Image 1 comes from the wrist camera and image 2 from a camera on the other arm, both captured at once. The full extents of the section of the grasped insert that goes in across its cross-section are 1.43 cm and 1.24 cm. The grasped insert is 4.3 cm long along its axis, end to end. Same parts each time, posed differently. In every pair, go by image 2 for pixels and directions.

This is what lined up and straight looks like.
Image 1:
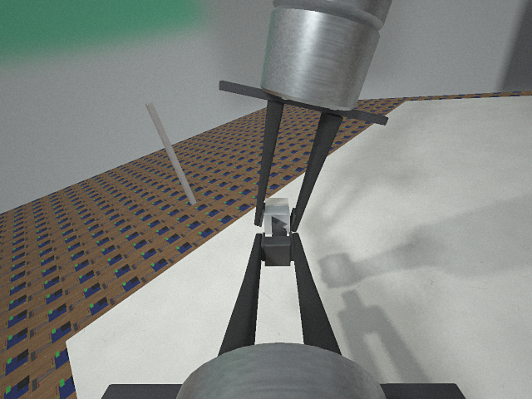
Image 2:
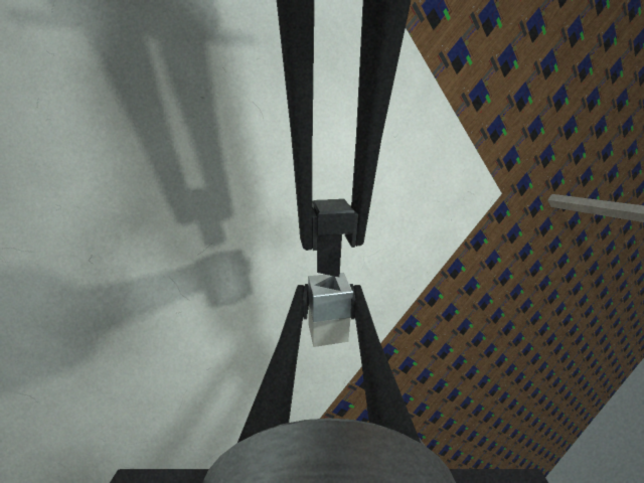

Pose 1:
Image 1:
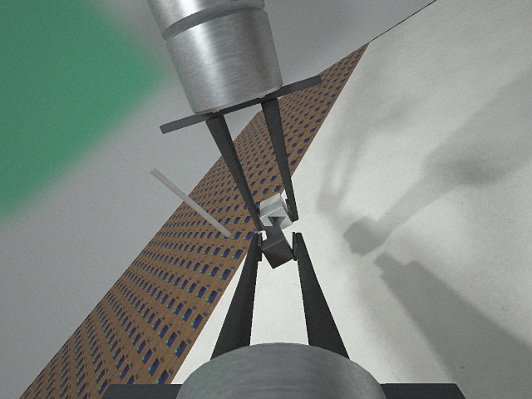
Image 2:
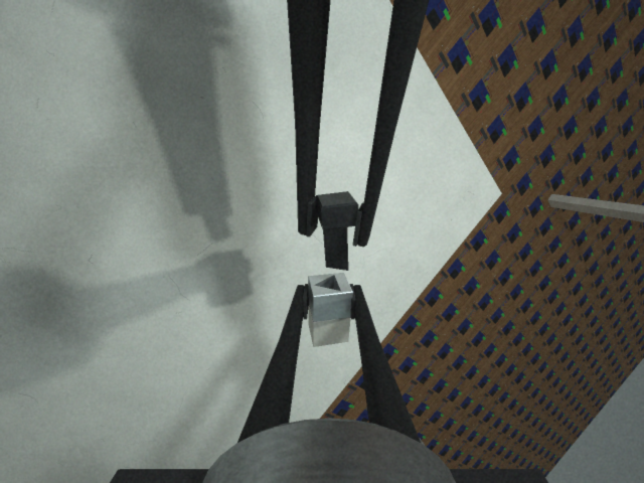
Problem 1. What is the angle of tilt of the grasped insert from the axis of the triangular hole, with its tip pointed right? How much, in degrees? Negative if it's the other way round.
5.1
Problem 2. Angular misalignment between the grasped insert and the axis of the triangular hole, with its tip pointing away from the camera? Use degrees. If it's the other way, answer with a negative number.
1.2
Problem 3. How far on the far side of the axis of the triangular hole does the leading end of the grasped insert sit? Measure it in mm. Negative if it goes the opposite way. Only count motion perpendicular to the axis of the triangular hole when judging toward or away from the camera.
1.7
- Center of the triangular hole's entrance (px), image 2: (329, 283)
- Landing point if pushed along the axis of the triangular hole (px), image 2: (338, 282)
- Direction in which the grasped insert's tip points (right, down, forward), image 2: [0.06, 0.85, 0.52]

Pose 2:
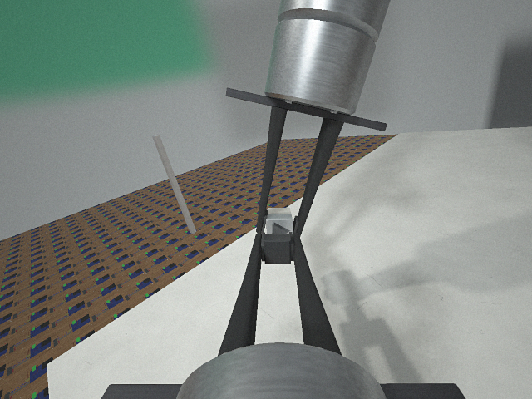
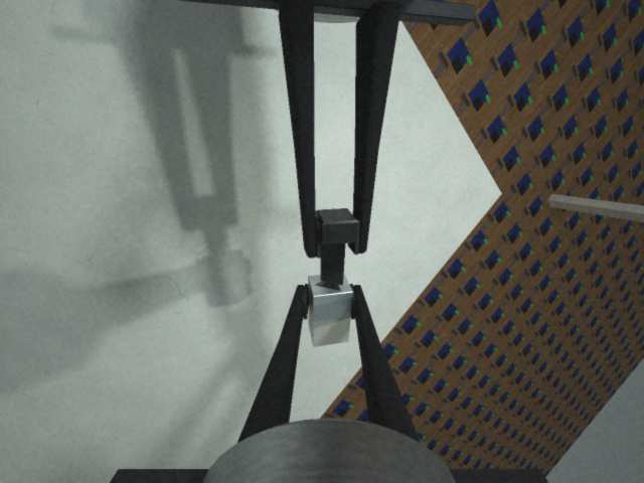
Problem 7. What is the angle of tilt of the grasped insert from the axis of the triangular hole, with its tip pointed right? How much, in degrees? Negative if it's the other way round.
0.1
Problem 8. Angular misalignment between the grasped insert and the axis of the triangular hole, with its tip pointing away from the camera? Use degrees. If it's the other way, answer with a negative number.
-0.5
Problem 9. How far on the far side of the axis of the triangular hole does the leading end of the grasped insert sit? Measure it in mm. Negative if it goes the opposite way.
-0.2
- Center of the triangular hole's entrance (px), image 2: (329, 283)
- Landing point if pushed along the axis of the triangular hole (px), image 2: (333, 283)
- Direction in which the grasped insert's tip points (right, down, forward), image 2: [-0.03, 0.87, 0.50]
